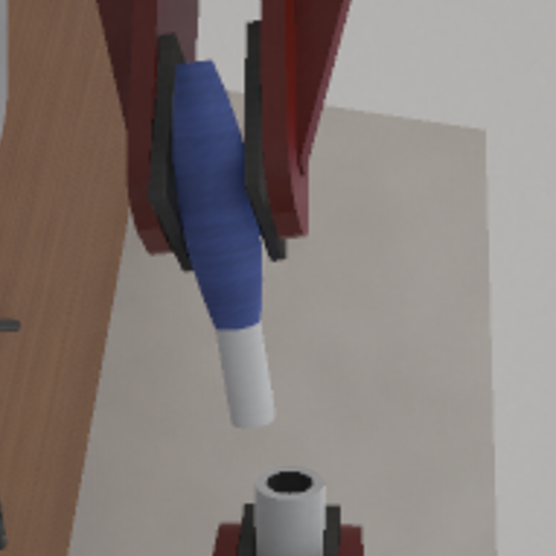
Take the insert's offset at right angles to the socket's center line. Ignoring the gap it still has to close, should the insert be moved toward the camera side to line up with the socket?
Yes
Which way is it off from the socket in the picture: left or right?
Left
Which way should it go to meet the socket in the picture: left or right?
Right
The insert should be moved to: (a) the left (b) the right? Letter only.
b
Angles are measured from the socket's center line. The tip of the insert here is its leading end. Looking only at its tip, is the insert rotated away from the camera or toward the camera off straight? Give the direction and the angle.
Toward the camera, 5°
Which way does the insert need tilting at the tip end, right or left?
Left
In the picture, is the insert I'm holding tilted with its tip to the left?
No
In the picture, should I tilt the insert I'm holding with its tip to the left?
Yes
